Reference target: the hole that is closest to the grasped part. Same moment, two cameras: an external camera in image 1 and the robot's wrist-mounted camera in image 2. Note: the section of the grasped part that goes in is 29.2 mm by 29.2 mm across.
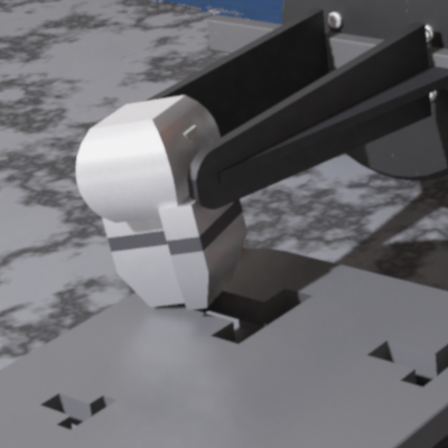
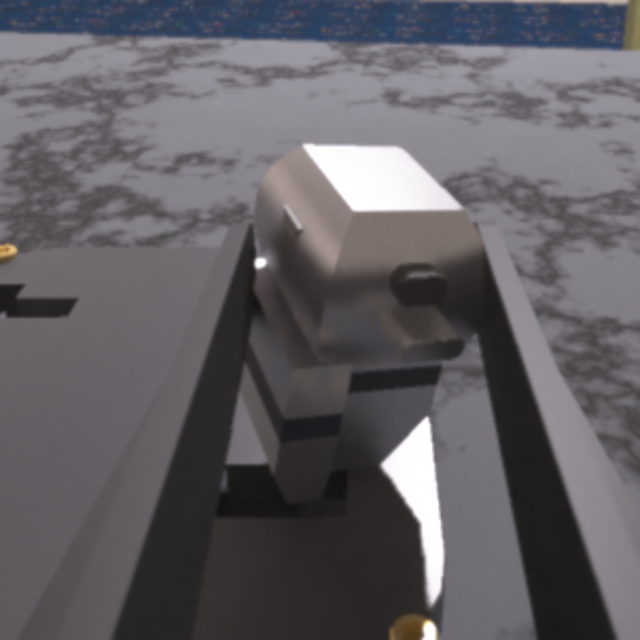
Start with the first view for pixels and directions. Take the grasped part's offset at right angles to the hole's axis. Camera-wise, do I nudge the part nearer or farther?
nearer

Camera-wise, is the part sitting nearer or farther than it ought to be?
farther

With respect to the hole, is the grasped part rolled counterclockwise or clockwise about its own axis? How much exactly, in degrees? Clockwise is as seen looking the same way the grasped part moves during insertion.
Counterclockwise, 22°

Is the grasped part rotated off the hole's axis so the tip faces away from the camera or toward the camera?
Toward

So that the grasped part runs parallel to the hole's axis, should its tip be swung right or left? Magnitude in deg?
Left, 7°

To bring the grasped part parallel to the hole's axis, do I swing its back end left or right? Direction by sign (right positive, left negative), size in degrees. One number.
+7
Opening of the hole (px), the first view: (232, 306)
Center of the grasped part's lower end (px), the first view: (187, 297)
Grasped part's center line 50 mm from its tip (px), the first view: (139, 115)
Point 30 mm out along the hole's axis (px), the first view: (220, 200)
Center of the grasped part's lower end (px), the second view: (323, 456)
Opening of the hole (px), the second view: (254, 489)
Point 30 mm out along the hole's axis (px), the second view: (246, 327)
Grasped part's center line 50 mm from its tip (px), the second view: (378, 181)
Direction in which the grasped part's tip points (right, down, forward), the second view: [-0.18, 0.93, 0.32]
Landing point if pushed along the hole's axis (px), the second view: (323, 468)
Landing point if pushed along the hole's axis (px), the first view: (188, 305)
